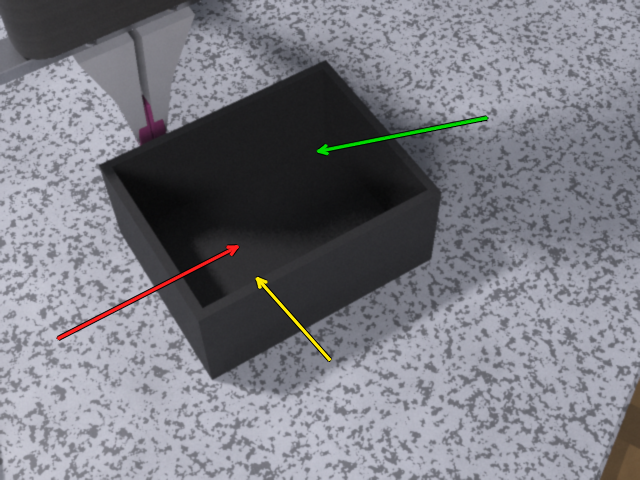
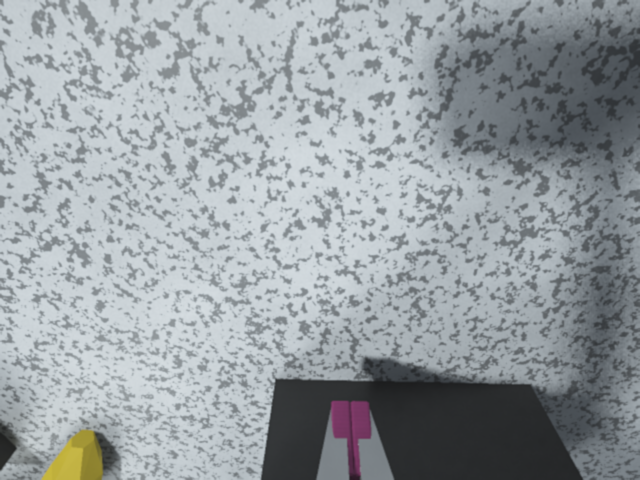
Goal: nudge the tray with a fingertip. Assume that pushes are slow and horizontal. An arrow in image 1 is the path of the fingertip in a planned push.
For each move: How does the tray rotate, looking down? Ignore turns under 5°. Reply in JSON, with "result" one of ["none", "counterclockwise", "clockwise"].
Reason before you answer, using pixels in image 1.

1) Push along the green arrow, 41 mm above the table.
Center of mass: [271, 221]
Path: [486, 118] to [318, 151]
Looking along the push, its line passes 15 mm right of the center of mass.
Pushing on the right turns it counterclockwise.
Answer: {"result": "counterclockwise"}
